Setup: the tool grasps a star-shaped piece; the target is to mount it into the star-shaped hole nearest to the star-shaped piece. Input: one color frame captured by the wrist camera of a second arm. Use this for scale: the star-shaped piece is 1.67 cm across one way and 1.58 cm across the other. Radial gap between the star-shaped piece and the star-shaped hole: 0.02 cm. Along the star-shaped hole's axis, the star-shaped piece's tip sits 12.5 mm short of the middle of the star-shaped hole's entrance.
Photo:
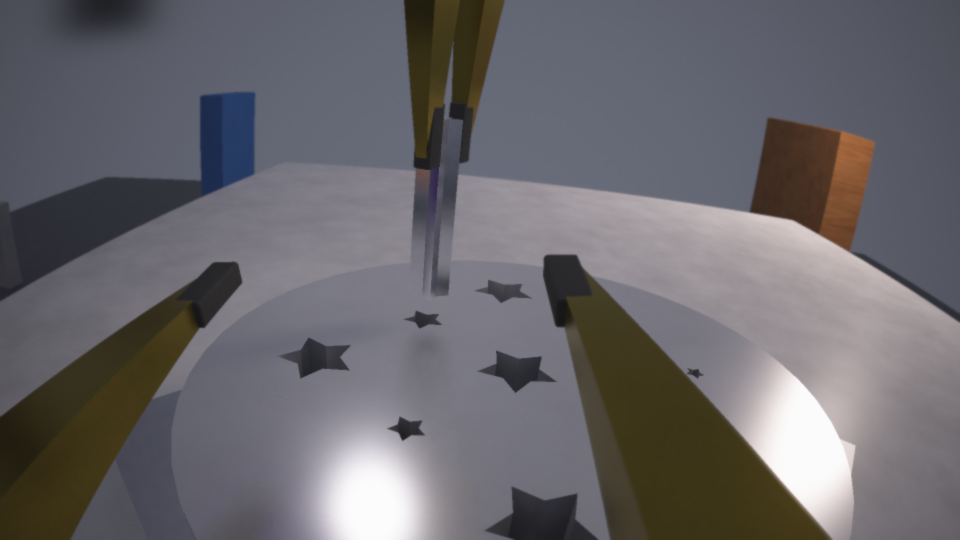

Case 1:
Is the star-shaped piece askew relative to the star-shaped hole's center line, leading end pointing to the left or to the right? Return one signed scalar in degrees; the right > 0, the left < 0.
0
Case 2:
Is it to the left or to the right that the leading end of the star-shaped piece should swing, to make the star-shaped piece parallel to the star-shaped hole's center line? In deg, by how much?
0°
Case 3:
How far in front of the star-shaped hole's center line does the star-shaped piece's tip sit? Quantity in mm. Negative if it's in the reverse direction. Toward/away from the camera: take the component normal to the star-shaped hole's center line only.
-1
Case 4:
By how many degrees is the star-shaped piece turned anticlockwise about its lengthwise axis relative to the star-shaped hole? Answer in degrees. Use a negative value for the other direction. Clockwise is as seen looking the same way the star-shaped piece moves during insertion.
17
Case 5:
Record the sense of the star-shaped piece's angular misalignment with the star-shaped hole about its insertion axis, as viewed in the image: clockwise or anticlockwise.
anticlockwise
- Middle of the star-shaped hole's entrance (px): (424, 319)
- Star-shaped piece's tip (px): (428, 292)
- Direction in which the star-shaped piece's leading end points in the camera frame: [-0.10, 0.93, 0.35]
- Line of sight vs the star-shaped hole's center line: 63°
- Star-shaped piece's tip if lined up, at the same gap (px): (425, 292)
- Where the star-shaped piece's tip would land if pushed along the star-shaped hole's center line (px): (426, 318)
